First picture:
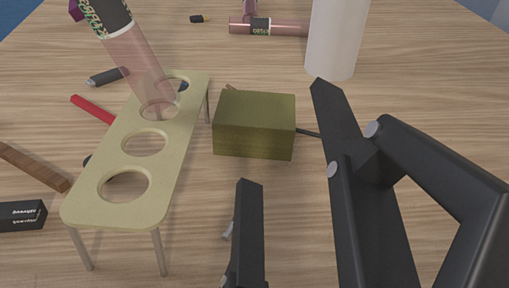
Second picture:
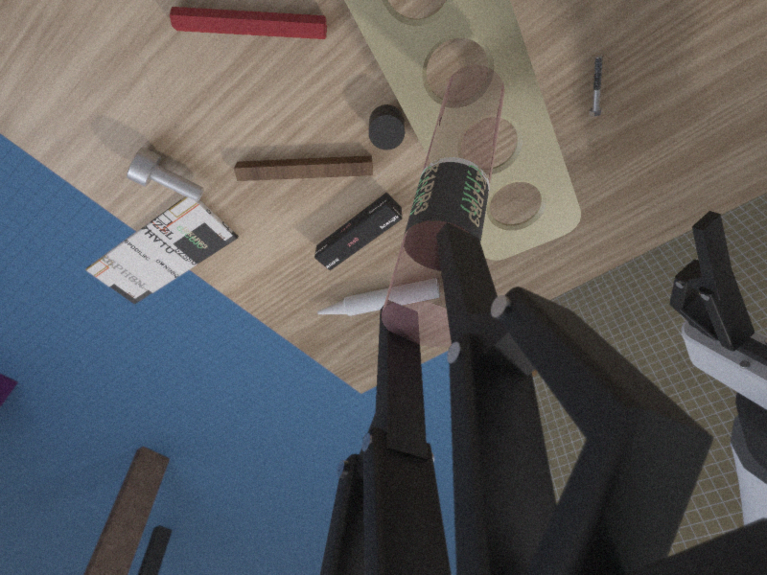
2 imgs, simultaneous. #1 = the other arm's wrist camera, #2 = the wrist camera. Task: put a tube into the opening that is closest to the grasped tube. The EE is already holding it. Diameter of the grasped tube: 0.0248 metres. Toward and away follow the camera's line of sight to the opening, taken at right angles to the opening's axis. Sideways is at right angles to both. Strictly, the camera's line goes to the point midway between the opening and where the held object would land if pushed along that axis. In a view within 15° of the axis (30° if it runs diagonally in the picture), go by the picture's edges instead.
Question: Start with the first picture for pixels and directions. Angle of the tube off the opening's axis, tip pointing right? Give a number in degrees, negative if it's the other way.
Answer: 19

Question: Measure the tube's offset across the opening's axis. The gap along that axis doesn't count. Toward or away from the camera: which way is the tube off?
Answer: Toward the camera

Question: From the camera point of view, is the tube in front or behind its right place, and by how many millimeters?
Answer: In front, 7.7 mm

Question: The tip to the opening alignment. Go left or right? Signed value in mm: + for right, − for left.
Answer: -1.2

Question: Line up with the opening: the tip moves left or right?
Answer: left
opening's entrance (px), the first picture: (160, 109)
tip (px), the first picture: (160, 102)
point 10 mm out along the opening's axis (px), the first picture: (158, 98)
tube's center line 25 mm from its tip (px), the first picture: (144, 74)
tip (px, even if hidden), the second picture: (475, 91)
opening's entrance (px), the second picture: (458, 72)
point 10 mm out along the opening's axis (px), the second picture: (460, 80)
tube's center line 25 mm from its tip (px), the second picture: (467, 126)
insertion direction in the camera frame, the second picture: [0.00, -0.65, 0.76]
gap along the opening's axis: 11.1 mm
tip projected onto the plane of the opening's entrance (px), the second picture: (471, 82)
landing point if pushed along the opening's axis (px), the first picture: (162, 114)
